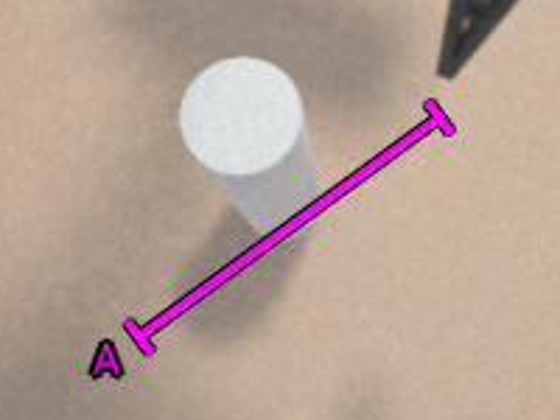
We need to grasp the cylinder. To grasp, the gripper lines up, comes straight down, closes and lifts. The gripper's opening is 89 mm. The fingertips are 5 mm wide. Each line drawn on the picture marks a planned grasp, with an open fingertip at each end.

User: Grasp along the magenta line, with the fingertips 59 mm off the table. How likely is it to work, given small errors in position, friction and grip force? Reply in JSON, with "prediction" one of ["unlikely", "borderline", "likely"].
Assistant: {"prediction": "unlikely"}
